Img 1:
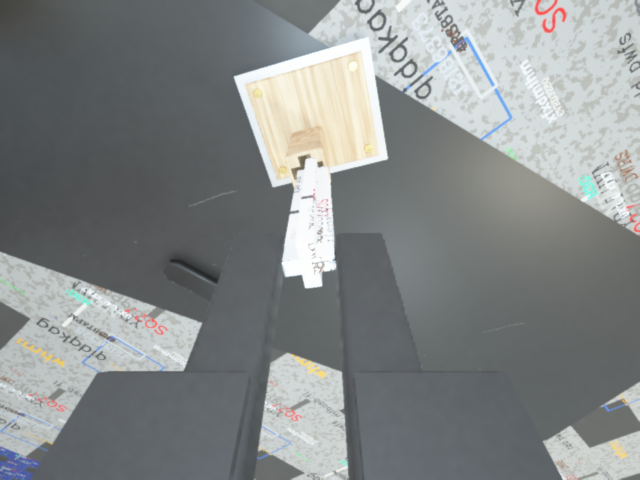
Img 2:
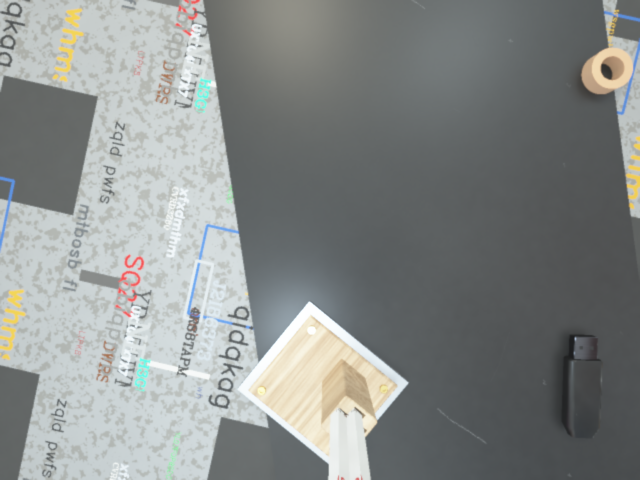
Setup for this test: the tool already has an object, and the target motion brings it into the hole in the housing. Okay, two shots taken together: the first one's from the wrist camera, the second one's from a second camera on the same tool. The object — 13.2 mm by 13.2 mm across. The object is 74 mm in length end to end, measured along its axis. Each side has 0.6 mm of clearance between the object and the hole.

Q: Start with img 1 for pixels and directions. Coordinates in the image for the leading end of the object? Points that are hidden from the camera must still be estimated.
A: (313, 172)
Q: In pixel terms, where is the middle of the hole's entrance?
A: (308, 170)
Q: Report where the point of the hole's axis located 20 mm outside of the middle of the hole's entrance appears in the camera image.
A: (306, 188)
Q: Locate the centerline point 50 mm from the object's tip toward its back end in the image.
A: (311, 224)
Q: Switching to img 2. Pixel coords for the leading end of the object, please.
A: (346, 422)
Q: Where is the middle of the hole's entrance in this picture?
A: (349, 424)
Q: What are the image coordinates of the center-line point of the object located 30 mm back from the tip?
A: (349, 477)
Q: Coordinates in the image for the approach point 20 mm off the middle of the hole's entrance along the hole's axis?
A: (353, 456)
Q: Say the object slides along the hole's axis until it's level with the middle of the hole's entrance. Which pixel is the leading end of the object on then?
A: (345, 419)
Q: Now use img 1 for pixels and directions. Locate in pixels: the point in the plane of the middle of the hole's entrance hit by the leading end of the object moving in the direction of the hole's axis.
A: (313, 171)
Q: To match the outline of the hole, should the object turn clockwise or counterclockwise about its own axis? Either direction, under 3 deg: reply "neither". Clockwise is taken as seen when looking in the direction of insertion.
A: Counterclockwise
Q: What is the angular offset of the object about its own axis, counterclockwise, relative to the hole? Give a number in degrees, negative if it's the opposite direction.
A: -5.1
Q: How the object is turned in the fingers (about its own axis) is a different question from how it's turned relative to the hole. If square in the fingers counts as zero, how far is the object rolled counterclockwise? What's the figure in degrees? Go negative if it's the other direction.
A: 9.4
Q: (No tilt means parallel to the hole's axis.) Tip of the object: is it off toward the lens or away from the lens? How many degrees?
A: Away from the lens, 2.1°
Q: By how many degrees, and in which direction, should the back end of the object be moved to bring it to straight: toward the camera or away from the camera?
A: 2.1°, away from the camera
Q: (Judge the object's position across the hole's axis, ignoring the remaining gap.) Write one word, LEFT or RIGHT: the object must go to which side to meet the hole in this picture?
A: LEFT
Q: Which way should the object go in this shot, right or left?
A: It should go left.
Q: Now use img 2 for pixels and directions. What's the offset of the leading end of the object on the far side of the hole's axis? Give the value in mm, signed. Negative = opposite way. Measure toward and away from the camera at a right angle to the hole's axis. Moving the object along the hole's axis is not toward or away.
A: -2
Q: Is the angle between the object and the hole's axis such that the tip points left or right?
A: Right
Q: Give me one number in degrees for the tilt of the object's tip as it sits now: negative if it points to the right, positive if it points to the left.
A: -1.8°
